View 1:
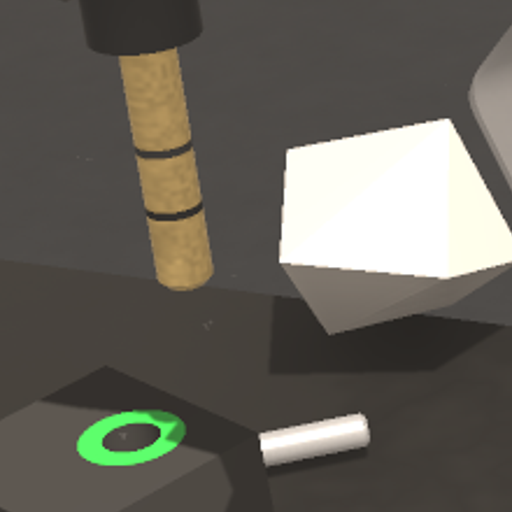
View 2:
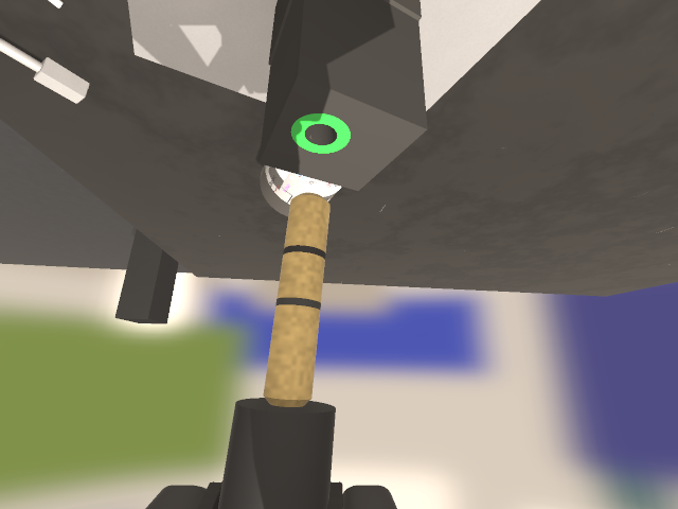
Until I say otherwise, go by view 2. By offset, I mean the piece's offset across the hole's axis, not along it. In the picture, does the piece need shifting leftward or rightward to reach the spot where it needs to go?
It needs shifting rightward.
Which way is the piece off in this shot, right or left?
It's off to the left.
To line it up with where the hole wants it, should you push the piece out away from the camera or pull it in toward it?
Push out
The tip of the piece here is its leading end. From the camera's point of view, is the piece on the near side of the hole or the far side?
The near side.
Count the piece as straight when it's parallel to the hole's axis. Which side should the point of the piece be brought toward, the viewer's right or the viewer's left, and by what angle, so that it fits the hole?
The viewer's left, 3.2°
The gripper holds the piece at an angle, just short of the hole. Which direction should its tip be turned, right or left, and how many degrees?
Left, 3.2 degrees
